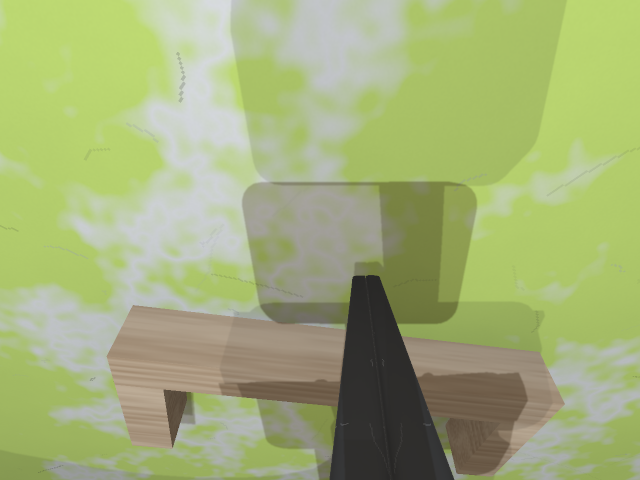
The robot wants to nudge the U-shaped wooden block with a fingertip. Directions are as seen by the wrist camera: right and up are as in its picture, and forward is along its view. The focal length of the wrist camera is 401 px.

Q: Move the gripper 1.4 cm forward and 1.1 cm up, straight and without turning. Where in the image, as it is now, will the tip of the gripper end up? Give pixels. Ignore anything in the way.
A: (361, 243)

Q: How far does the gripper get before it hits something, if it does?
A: About 1.3 cm
